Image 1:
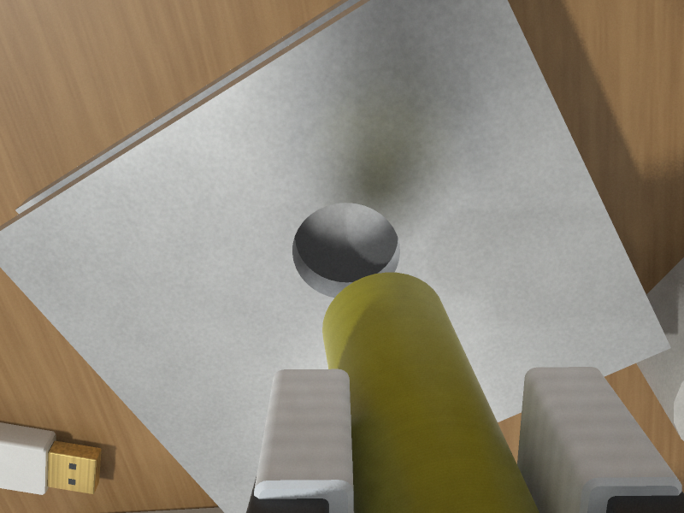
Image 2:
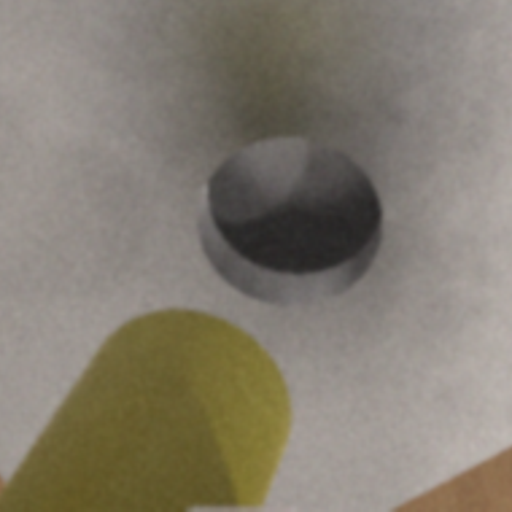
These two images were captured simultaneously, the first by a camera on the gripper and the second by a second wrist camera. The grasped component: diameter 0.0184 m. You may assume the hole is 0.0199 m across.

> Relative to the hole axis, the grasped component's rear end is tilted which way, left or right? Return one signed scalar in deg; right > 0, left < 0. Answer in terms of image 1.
+7.9
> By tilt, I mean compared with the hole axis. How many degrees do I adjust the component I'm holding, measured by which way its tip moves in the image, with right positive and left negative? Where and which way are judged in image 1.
7.9°
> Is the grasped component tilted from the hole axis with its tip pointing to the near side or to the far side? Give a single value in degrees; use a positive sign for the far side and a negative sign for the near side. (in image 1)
-1.6
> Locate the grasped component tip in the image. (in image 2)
[188, 405]
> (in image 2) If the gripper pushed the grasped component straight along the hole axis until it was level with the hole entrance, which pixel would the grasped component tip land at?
[235, 240]
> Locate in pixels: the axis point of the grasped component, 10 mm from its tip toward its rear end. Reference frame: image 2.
[147, 483]
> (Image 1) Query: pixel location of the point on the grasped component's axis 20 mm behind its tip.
[412, 416]
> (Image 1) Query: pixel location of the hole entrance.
[346, 252]
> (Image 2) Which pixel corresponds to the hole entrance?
[290, 223]
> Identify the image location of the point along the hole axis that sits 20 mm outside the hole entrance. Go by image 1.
[344, 309]
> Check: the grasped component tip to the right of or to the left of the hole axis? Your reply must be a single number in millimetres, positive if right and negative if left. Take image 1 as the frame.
+5.9
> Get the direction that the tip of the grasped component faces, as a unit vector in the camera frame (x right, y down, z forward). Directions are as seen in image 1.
[-0.12, -0.47, 0.87]
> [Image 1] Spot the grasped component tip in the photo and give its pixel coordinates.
[384, 326]
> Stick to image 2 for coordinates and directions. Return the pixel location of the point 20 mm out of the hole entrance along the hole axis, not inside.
[267, 331]
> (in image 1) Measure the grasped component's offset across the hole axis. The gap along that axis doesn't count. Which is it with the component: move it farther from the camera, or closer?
Move it farther from the camera, 1.8 mm.
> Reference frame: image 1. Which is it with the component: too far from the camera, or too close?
Too close to the camera, 1.8 mm.
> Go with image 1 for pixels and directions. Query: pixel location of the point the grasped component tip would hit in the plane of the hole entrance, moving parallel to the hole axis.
[378, 243]
